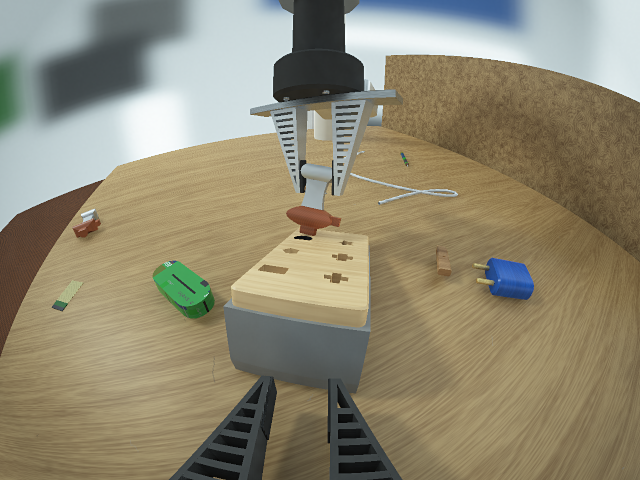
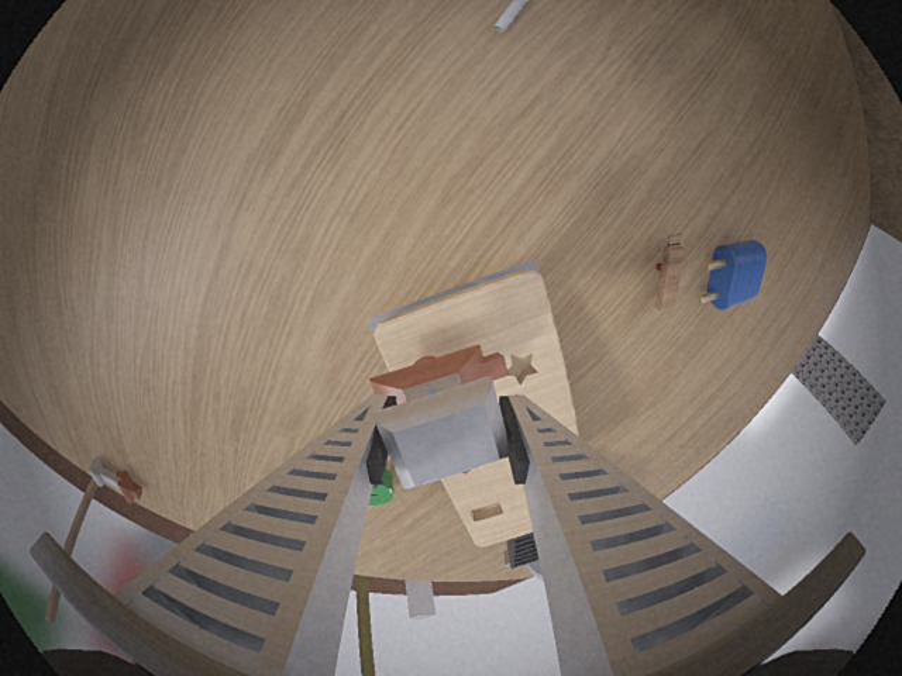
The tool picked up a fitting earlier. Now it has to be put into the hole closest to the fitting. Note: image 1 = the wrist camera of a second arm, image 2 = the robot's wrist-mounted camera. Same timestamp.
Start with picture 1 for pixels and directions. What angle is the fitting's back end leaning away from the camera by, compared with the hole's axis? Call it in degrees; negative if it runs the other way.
3

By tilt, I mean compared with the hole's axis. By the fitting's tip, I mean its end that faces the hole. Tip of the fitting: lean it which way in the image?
Right

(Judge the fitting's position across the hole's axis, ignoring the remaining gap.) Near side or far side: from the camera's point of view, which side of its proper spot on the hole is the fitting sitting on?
Far side

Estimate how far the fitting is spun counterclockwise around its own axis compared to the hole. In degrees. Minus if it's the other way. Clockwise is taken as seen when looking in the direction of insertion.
-4
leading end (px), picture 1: (307, 233)
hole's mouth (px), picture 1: (303, 238)
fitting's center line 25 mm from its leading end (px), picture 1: (313, 203)
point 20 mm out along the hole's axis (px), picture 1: (304, 212)
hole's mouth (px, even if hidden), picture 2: (436, 398)
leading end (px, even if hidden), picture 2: (429, 374)
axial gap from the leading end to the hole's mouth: 1.3 mm
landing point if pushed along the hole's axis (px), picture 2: (429, 373)
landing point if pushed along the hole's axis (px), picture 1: (307, 235)

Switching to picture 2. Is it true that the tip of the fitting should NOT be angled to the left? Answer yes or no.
yes

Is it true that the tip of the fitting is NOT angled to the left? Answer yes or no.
no

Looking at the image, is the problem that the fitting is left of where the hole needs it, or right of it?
It's left of it.

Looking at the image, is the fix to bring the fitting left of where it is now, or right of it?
The fix is to bring it right.
